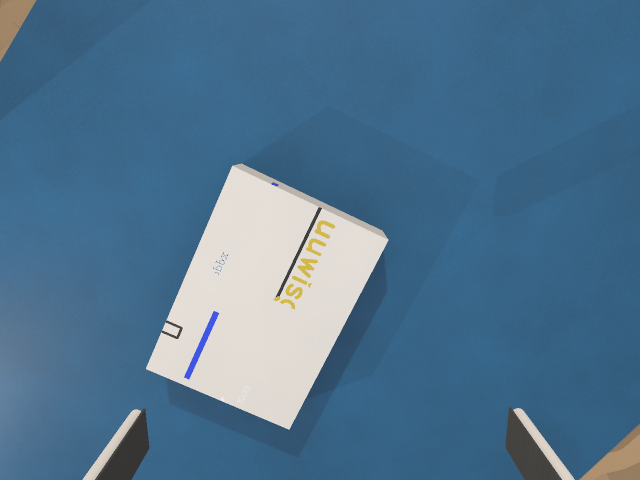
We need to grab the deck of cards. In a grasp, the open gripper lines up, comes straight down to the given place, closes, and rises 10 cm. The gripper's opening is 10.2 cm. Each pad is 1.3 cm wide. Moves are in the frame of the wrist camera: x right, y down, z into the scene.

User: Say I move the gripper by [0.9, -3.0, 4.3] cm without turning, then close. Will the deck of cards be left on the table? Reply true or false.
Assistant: true

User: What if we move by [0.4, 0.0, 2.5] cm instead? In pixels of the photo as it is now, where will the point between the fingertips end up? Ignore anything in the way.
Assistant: [337, 396]

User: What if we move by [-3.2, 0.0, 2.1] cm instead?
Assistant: [229, 400]
